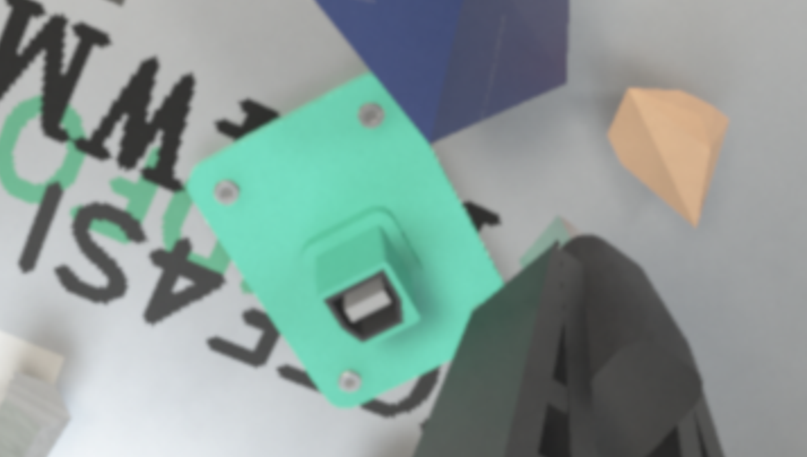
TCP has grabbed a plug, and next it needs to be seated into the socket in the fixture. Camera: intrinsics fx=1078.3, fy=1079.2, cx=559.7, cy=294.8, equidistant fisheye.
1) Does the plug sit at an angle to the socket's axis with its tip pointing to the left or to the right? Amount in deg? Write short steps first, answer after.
Tip at [558, 251]
30 mm back along its center line: [618, 373]
If it were straight, that would be at [618, 373]
The difference has a component of 0.0 px to the right
At about 9.25 px/mm, that's 0.0 / 9.25 = 0.0 mm
Its rear end leans asin(0.0 / 30) = 0° that way
Final answer: 0°

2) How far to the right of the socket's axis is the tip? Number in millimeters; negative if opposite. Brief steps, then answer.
Tip at [558, 251], socket at [368, 308]
Gap along the axis ≈ 14.4 mm
Pushed straight in, it lands at [537, 207]
Its miss has a component of 190.8 px to the right
Scale that way ≈ 6.95 px/mm
Offset = 190.8 / 6.95 = 27.5 mm
Final answer: 27.5

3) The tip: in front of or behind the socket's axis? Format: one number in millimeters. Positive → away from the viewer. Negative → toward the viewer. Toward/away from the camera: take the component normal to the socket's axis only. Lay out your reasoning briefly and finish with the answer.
Tip at [558, 251], socket at [368, 308]
Gap along the axis ≈ 14.4 mm
Pushed straight in, it lands at [537, 207]
Its miss has a component of 51.2 px toward the viewer
Scale that way ≈ 6.19 px/mm
Offset = 51.2 / 6.19 = 8.3 mm
Final answer: -8.3

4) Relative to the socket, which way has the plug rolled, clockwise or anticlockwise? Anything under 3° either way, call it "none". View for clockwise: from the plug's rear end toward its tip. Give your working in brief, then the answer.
Across its tip, its midline runs from [539, 273] to [578, 228]
Matched to the socket, that would run from [531, 264] to [586, 237]
So it's rolled about 25° anticlockwise
Final answer: Anticlockwise
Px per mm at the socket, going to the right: 6.8
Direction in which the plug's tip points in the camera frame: [-0.21, -0.47, 0.86]
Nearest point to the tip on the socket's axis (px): [374, 360]
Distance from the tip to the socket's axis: 28.7 mm
